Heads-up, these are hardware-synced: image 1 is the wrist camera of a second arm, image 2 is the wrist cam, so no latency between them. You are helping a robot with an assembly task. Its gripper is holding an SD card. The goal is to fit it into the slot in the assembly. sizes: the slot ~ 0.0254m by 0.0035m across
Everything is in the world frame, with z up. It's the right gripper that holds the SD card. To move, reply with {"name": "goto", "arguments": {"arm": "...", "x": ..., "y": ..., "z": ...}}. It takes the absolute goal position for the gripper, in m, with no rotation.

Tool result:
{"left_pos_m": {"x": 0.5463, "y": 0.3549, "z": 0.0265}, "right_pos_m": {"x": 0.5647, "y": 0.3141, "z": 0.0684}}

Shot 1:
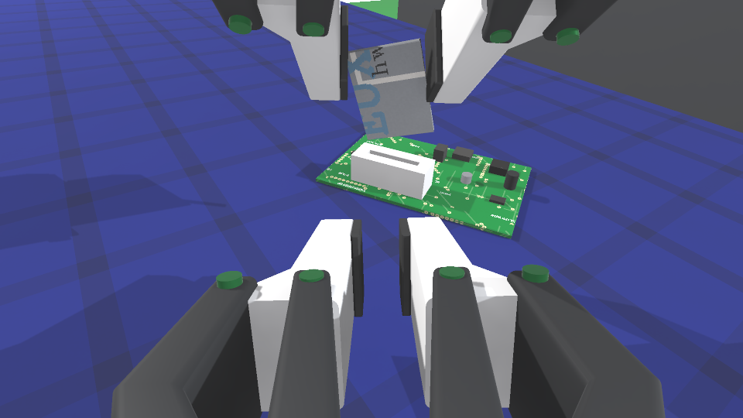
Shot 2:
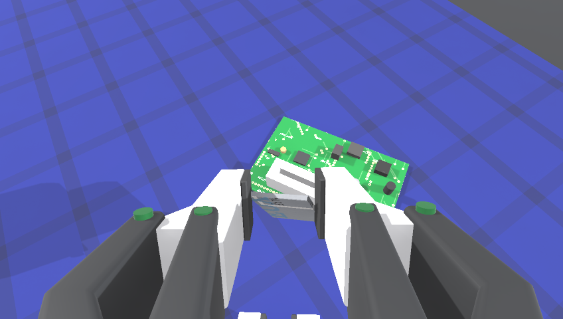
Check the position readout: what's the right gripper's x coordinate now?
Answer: 0.5647
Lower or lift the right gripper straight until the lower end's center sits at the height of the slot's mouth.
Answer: {"name": "goto", "arguments": {"arm": "right", "x": 0.5647, "y": 0.3141, "z": 0.0397}}
